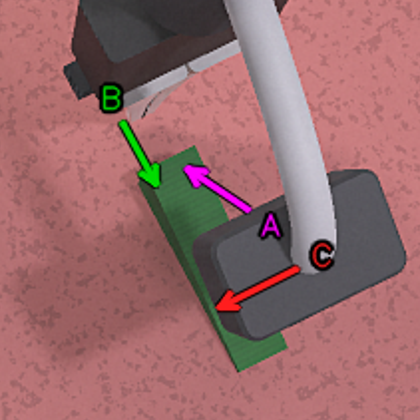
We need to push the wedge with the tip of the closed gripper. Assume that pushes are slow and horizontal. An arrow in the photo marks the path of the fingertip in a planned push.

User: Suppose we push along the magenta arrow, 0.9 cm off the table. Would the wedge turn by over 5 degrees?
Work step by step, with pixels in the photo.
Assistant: The push goes from (248, 209) to (188, 169).
In the photo, it goes mostly left.
The center of mass is at (201, 237).
The push's line passes above the center of mass.
Pushing left, above the center of mass, turns it counterclockwise.
Answer: Yes.
